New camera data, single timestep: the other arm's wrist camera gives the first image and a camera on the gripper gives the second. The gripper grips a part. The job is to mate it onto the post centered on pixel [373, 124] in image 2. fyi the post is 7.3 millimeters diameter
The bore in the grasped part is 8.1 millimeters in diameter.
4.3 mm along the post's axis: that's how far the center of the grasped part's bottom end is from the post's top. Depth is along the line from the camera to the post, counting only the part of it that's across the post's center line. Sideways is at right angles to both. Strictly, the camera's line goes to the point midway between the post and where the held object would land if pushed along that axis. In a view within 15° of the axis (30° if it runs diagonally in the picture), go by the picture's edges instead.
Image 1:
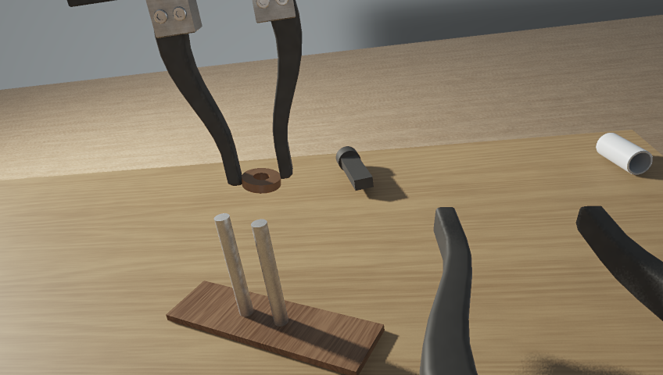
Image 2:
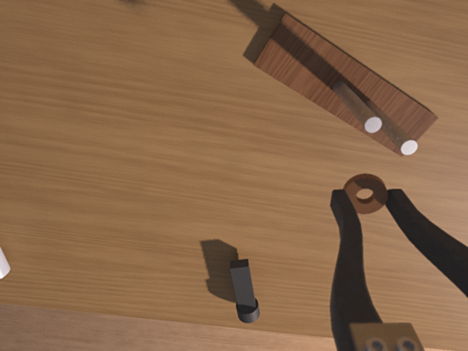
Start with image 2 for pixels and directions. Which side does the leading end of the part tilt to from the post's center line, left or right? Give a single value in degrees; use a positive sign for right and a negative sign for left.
7

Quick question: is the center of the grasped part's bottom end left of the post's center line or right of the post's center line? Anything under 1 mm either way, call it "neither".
Left

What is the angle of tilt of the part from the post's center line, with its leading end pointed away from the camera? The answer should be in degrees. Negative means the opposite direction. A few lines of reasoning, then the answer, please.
Leading end at x=363, y=191
10 mm back along its center line: x=366, y=202
If it were straight, that would be at x=371, y=203
The difference has a component of 2.6 px toward the camera
At about 1.77 px/mm, that's 2.6 / 1.77 = 1.5 mm
Its tail end leans asin(1.5 / 10) = 9° that way, so its leading end points away from the camera
Answer: 9

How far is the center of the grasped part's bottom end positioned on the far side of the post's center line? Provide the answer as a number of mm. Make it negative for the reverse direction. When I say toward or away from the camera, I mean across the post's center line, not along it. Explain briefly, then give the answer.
Image 2: leading end at x=363, y=191, post at x=373, y=124
Image 1: leading end at x=261, y=184, post at x=259, y=223
Let g be the gap along the axis, d the offset away from image 2's camera, and s the offset to the right in image 2
s ≈ -20.2 mm
In image 2 it looks 21.5 mm out along the axis: 0.51 g + 0.86 d + 0.1 s = 21.5
In image 1 it looks 18.7 mm out along the axis: 0.88 g + 0.41 d - 0.23 s = 18.7
Solving: g = 4.5 mm, d = 24.7 mm
Answer: 24.7
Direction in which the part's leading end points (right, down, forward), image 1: [-0.06, 0.89, 0.46]
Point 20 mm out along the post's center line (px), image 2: x=390, y=144
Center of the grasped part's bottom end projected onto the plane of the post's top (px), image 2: x=361, y=186
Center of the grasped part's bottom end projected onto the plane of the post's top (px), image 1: x=263, y=192
